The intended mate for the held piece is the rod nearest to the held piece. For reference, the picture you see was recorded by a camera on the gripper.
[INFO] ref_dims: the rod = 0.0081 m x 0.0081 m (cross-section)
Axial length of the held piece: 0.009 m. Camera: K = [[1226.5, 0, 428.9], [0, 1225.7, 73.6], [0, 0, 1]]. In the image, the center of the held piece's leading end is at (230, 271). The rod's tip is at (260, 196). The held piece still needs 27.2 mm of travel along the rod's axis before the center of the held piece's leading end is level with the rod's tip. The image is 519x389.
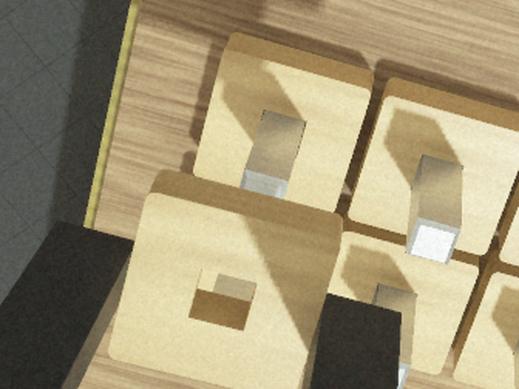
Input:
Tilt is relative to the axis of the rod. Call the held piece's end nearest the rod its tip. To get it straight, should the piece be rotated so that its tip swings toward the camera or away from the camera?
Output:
Toward the camera
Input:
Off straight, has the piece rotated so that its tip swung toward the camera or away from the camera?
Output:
Away from the camera
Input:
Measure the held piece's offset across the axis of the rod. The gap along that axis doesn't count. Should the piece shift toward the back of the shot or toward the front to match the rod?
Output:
Toward the back
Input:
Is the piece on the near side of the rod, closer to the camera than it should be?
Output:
Yes
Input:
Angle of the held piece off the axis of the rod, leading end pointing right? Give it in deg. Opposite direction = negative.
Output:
-1
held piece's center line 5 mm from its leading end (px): (226, 288)
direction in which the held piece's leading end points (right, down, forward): [-0.02, -0.34, 0.94]
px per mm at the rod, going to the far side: 4.8
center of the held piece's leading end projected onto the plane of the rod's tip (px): (259, 183)
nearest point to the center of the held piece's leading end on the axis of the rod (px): (232, 286)
